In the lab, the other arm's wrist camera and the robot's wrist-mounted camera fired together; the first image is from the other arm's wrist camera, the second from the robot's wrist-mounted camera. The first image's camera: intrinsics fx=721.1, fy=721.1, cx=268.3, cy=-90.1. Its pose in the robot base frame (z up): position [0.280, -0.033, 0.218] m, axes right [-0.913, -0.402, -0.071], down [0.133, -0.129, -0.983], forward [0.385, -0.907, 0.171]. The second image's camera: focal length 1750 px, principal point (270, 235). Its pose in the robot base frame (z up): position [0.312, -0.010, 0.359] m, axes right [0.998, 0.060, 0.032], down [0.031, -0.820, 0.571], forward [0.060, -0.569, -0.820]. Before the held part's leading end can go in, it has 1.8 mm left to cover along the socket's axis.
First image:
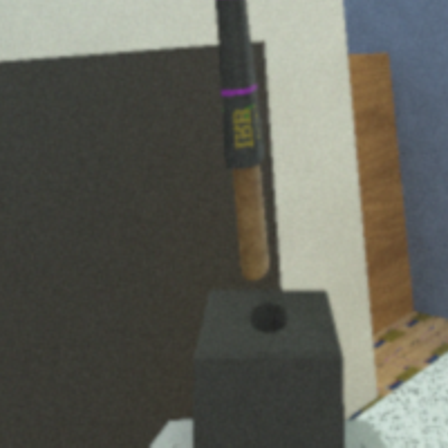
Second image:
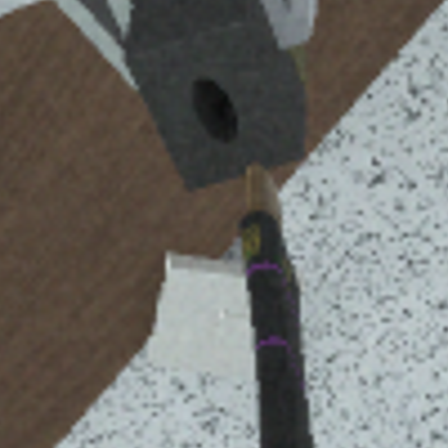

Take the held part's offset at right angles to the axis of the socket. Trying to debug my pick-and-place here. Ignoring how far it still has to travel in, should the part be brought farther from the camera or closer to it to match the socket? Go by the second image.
Closer
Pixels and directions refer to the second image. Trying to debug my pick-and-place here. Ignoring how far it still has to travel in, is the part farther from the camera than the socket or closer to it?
Farther
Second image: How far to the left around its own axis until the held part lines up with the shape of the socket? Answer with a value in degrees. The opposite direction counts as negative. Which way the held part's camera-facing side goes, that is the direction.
4
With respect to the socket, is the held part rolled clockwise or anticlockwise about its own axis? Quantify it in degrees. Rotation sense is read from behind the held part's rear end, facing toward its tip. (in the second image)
clockwise, 4°
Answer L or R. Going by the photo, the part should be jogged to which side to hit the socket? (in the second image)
L
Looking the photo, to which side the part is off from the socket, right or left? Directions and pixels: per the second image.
Right
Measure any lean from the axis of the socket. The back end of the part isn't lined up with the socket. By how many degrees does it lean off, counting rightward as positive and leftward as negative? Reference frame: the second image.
+5°
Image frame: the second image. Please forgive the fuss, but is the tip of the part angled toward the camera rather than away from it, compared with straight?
No
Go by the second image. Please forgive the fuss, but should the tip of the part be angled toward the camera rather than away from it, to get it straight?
Yes
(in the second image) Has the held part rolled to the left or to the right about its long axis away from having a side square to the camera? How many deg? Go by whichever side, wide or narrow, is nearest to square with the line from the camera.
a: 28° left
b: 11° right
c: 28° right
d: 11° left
d
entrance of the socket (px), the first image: (268, 317)
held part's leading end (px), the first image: (255, 269)
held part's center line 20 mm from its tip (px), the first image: (241, 109)
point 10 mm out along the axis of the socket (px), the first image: (268, 222)
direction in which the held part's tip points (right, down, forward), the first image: [0.10, 0.98, -0.17]
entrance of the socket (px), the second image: (215, 110)
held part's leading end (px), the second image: (262, 190)
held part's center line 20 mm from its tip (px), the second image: (272, 291)
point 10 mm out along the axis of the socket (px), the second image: (210, 160)
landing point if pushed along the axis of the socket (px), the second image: (262, 181)
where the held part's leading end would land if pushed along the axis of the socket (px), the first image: (255, 285)
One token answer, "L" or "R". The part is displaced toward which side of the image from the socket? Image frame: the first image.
L
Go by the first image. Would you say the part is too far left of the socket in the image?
Yes
